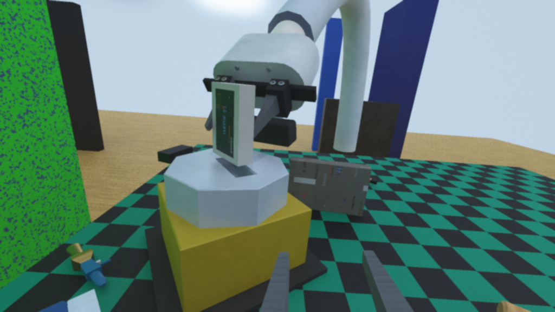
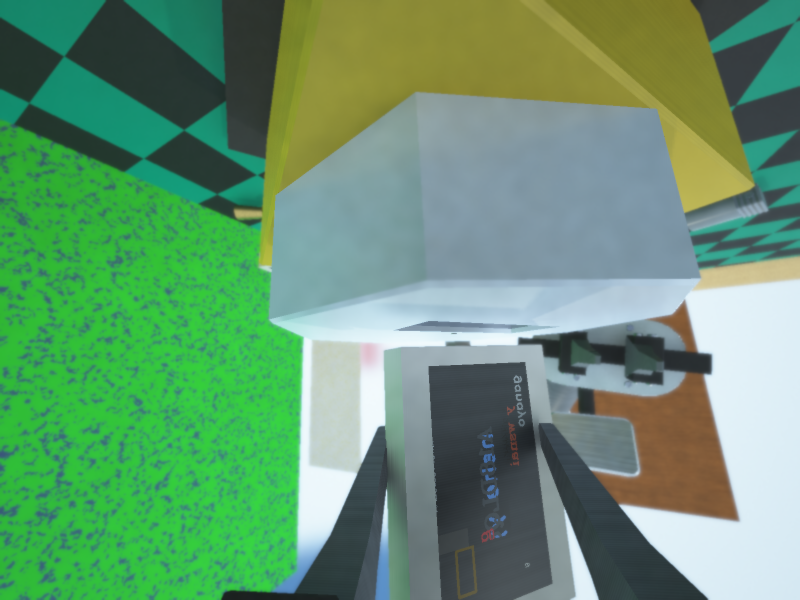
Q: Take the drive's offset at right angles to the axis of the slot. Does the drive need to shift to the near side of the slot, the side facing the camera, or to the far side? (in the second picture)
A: far
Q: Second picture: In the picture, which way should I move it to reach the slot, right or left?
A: right
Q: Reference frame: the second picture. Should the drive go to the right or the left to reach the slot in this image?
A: The right
